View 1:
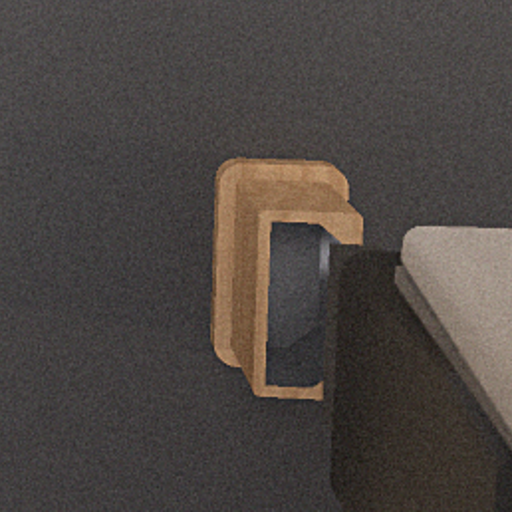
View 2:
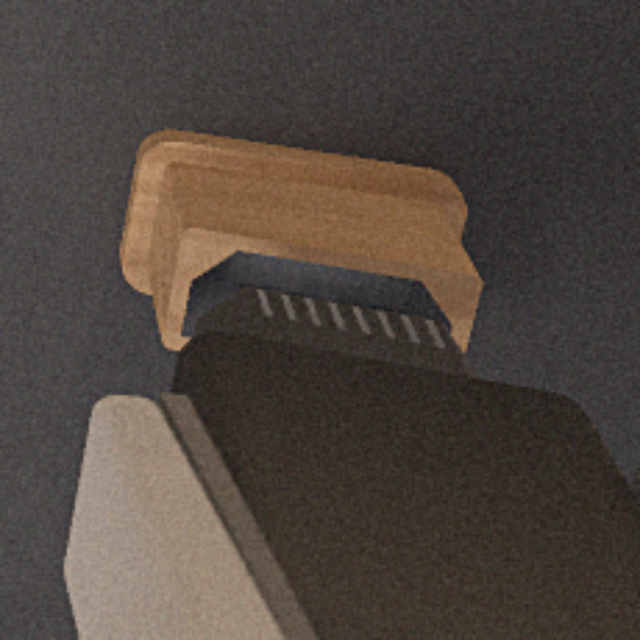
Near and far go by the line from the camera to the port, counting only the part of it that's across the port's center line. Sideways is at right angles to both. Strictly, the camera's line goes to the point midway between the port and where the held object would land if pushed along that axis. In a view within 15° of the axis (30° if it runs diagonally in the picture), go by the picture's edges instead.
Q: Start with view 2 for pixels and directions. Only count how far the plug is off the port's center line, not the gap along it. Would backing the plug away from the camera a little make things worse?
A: No
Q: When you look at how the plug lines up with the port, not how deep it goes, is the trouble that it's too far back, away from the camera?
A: No
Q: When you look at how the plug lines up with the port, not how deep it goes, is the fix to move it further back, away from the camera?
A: Yes
